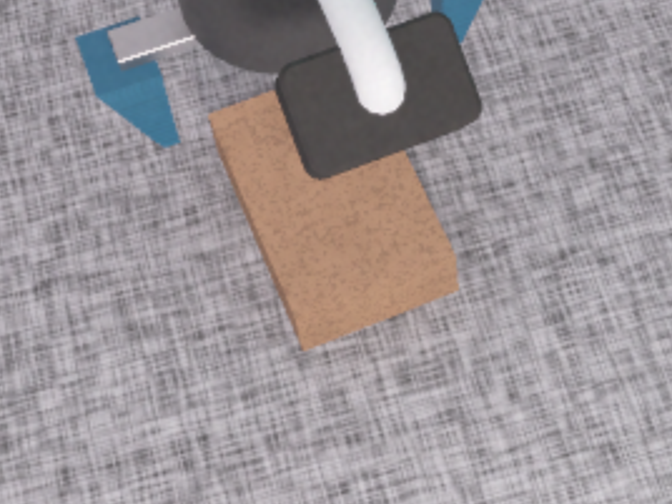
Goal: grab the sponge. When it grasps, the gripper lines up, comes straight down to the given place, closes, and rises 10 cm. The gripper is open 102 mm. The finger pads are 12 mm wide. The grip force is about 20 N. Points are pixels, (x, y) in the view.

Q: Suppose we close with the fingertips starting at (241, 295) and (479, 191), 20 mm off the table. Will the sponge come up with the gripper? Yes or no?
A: Yes
